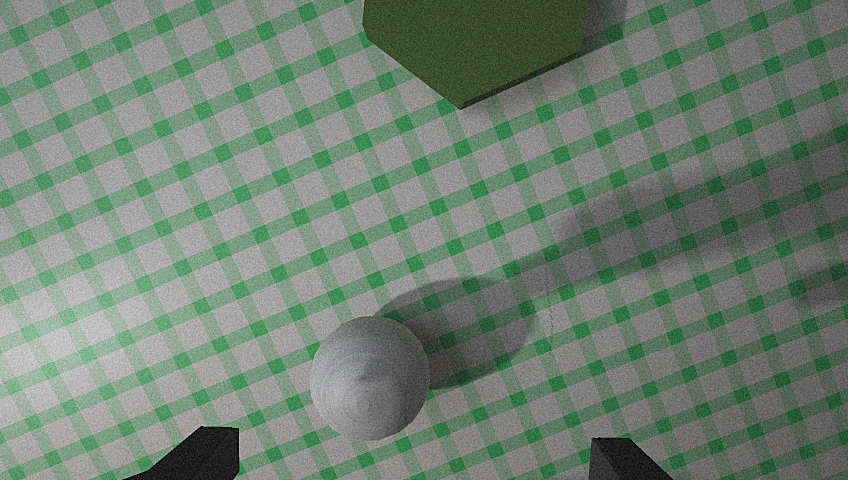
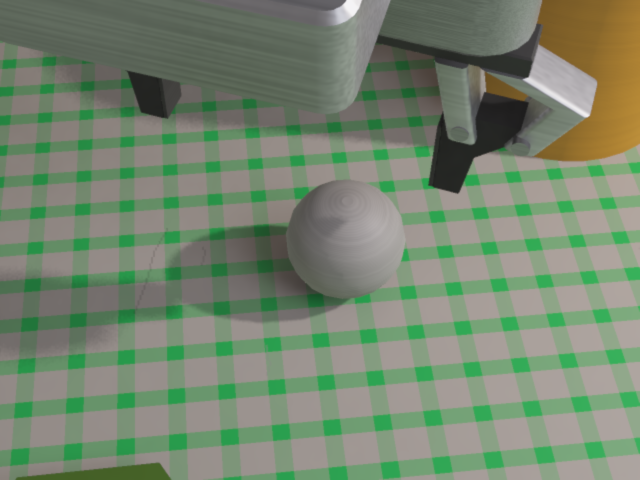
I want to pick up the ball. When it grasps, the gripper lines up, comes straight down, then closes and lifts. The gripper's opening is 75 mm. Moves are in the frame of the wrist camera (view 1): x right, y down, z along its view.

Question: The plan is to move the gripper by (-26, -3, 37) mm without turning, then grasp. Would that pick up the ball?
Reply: Yes.

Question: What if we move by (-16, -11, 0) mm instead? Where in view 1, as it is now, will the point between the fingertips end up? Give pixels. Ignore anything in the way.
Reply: (341, 401)

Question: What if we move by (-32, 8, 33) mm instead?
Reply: (308, 425)

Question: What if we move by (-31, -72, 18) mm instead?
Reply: (295, 136)

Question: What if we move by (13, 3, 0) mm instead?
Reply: (475, 468)

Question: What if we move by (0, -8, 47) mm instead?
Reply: (418, 355)

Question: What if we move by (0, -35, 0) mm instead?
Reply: (416, 290)
